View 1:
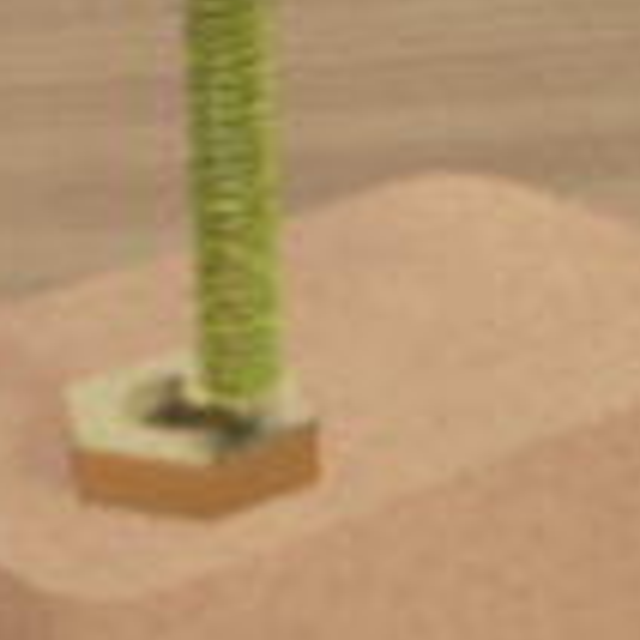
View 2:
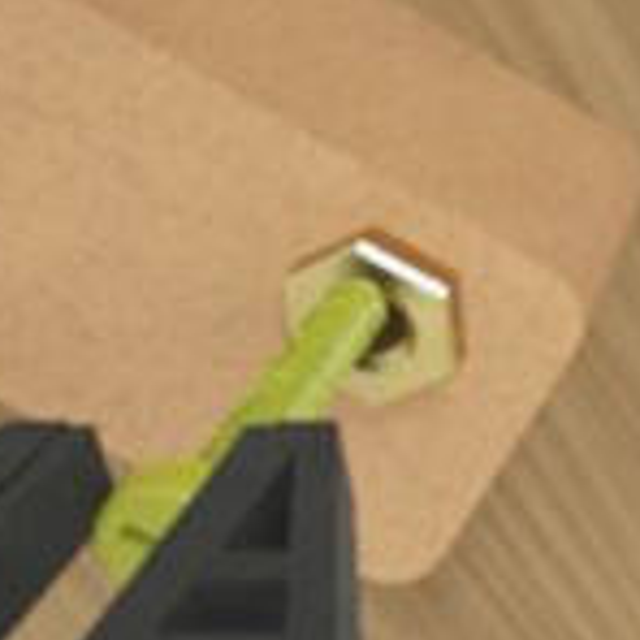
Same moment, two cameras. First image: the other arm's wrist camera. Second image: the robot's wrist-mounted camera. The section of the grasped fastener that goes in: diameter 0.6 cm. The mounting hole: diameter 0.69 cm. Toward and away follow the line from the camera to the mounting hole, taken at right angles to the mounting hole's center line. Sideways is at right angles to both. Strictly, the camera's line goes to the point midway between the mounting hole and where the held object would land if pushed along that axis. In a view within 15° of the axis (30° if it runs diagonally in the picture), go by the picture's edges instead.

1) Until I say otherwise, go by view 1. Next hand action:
Move the grasped fastener 3.4 mm left and 1.2 mm farther from the camera. Then slide it straight in.
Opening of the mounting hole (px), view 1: (189, 401)
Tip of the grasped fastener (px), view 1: (240, 387)
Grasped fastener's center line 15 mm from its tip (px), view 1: (231, 176)
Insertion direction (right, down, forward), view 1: [0.04, 0.90, 0.44]
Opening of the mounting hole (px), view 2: (367, 330)
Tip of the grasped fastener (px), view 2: (356, 303)
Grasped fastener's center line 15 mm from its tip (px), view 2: (299, 380)
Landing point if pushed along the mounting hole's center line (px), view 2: (361, 297)
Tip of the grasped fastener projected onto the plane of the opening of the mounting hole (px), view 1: (240, 406)

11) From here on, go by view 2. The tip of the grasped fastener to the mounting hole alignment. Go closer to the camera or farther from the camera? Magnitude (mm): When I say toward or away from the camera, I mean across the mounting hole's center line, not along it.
2.8 mm farther

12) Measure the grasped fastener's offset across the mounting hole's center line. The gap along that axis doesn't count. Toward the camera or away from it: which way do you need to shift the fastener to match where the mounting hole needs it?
Away
